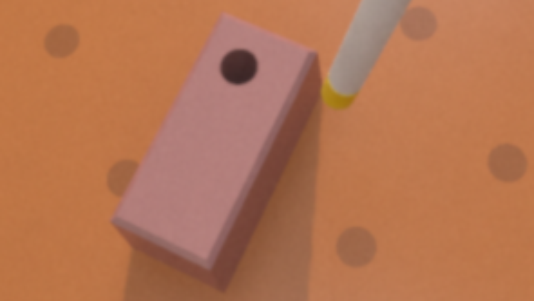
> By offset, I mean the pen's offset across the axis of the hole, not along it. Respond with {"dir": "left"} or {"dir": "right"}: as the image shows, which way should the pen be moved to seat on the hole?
{"dir": "left"}
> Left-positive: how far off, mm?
-20.8 mm
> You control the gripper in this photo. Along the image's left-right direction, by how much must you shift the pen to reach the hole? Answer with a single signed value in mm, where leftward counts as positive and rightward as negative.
+20.8 mm
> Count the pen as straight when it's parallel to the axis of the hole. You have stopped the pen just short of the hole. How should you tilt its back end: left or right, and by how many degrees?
Left, 9°
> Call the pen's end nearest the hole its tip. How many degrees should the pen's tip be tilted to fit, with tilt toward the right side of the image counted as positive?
9°
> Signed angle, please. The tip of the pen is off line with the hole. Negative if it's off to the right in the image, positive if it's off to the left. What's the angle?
9°
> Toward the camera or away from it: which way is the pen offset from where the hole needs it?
Toward
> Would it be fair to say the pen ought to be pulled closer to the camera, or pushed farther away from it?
pushed
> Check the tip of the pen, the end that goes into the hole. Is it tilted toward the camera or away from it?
Away from it
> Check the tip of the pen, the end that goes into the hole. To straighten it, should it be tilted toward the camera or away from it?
Toward the camera
